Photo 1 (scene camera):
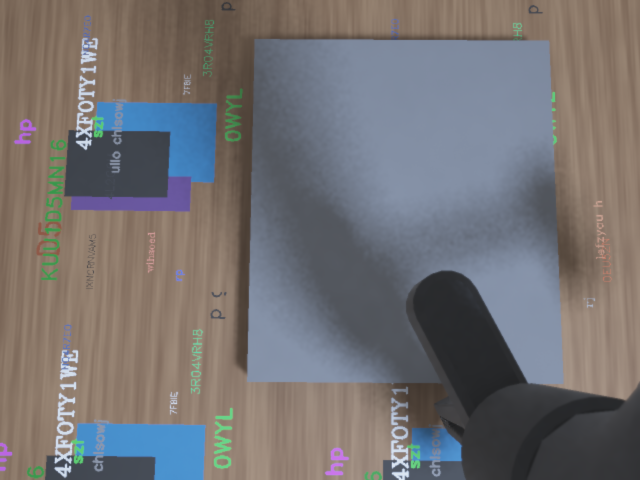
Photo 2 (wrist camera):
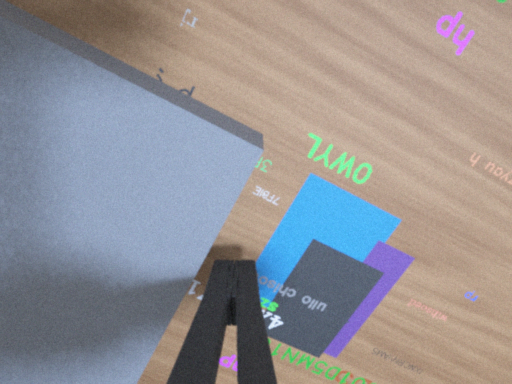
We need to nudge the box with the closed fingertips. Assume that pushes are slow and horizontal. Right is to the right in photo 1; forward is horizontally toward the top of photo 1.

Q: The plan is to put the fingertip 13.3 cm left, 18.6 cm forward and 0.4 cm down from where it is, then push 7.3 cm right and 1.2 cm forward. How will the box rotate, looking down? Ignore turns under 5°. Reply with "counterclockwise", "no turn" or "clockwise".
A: clockwise
